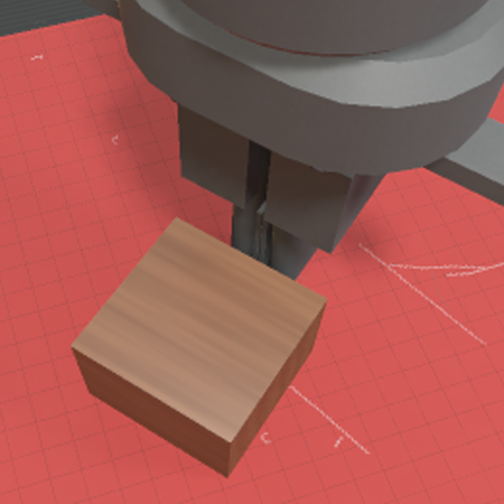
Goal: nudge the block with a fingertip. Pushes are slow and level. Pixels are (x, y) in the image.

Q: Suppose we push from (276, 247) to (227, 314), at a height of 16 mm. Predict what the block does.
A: It slides along with almost no turn.
